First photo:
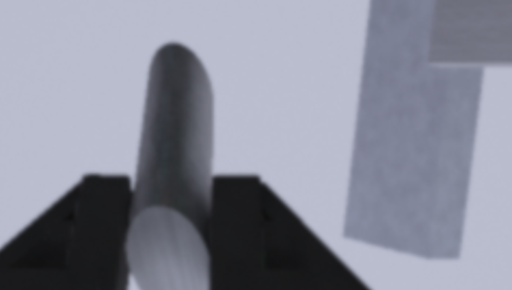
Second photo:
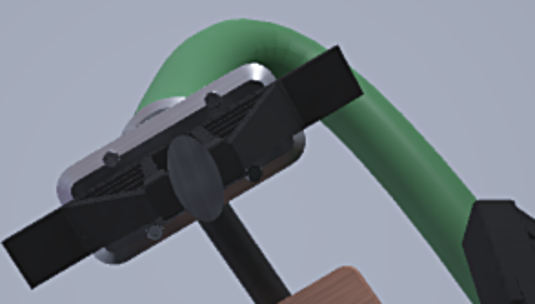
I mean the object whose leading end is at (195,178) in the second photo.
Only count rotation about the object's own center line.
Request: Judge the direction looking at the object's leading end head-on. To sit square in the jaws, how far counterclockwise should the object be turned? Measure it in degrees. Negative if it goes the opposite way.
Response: 8
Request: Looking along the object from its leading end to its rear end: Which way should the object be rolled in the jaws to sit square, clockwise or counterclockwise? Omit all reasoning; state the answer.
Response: counterclockwise
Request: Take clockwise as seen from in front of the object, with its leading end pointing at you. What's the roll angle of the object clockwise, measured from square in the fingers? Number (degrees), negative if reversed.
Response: 8
